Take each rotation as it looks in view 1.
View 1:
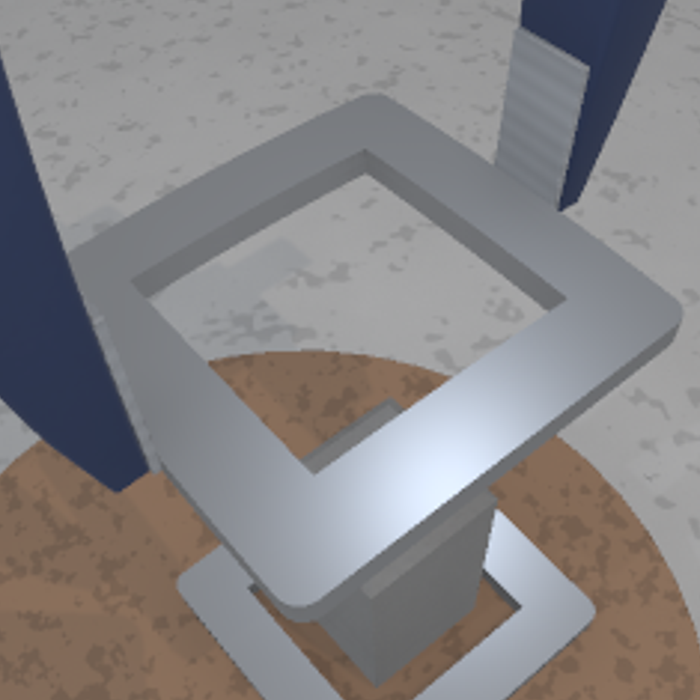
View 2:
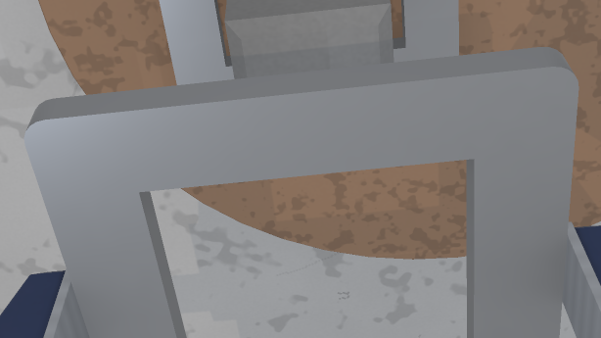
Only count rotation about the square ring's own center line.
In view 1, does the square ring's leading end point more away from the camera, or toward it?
away
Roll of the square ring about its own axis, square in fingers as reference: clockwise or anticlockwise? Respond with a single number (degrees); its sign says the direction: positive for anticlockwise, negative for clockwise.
0
